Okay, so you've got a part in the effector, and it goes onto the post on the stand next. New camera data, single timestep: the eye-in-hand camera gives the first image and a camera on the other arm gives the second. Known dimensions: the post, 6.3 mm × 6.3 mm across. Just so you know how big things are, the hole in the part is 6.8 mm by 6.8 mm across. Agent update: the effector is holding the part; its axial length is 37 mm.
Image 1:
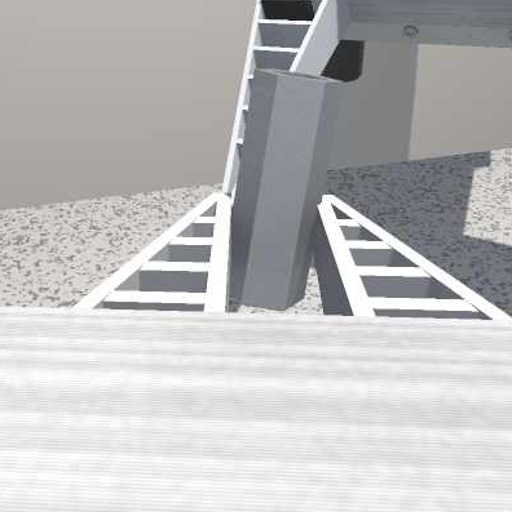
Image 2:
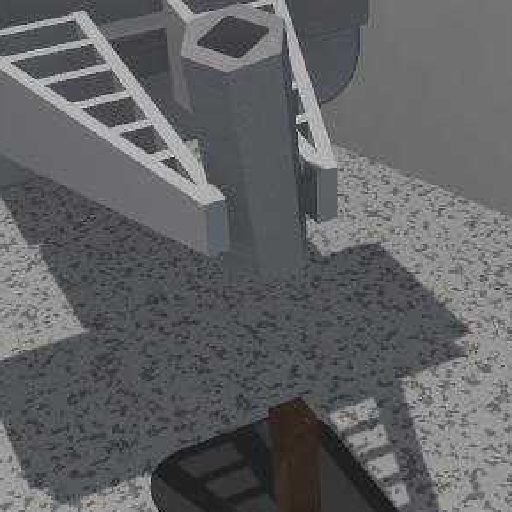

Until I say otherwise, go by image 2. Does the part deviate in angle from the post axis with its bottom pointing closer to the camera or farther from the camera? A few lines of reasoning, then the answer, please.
If it were straight, the part would be seen about 57° from end-on
It's seen about 45° from end-on
Its tail end leans 57 - 45 = 12° closer to the camera, so its bottom points farther from the camera
Answer: farther
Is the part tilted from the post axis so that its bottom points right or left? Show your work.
Bottom at (266, 251)
30 mm back along its center line: (240, 83)
If it were straight, that would be at (251, 56)
The difference has a component of 12.5 px left
At about 7.81 px/mm, that's 12.5 / 7.81 = 1.6 mm
Its tail end leans asin(1.6 / 30) = 3° that way, so its bottom points right
Answer: right
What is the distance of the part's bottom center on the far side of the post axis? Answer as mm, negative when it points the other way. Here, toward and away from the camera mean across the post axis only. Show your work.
Image 2: bottom at (266, 251), post at (292, 413)
Image 1: bottom at (262, 293), post at (257, 403)
Let g be the gap along the axis, d the offset away from image 2's camera, and s the offset to the right in image 2
s ≈ -2.2 mm
In image 2 it looks 24.6 mm out along the axis: 0.75 g + 0.67 d + 0.01 s = 24.6
In image 1 it looks 17.2 mm out along the axis: 0.73 g - 0.63 d + 0.25 s = 17.2
Solving: g = 28.5 mm, d = 4.8 mm
Answer: 4.8
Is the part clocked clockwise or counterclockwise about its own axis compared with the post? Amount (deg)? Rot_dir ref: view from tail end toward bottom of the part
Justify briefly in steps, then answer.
Across its bottom, its midline runs from (231, 236) to (302, 267)
Matched to the post, that would run from (247, 225) to (286, 278)
So it's rolled about 28° counterclockwise
Answer: 28° counterclockwise
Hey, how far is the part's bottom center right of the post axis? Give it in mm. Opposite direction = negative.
-2.2
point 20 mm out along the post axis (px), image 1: (260, 316)
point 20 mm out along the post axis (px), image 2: (285, 315)
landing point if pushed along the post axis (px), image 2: (277, 394)
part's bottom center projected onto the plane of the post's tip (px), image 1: (258, 425)
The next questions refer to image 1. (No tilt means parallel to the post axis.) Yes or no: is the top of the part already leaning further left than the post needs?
no
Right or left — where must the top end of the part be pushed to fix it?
It must be pushed to the left.
